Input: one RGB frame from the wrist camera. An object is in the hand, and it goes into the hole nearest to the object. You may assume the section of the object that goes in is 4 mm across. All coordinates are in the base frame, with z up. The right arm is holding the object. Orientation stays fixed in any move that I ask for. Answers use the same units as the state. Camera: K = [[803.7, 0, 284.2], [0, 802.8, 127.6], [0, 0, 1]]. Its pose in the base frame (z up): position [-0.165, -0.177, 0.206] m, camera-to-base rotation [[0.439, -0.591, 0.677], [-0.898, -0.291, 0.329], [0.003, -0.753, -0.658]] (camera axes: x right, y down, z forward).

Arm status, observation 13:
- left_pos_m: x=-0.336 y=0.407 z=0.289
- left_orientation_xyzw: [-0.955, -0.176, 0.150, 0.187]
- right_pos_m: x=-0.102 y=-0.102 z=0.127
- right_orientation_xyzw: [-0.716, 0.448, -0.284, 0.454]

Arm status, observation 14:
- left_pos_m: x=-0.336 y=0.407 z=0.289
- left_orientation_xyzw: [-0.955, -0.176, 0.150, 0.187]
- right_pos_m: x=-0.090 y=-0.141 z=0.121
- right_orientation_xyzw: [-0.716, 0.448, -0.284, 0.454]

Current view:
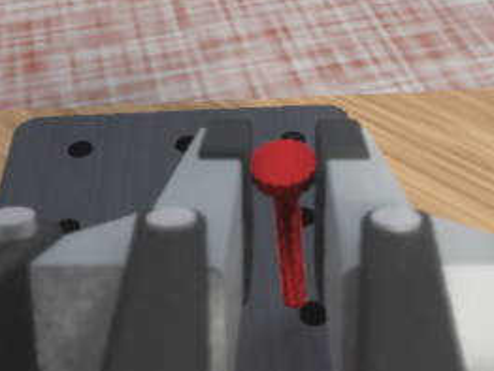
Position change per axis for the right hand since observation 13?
x=0.012 y=-0.039 z=-0.006

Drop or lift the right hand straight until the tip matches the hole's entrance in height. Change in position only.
x=0.000 y=0.000 z=-0.004

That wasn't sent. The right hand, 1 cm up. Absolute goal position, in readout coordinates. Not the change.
x=-0.090 y=-0.141 z=0.131
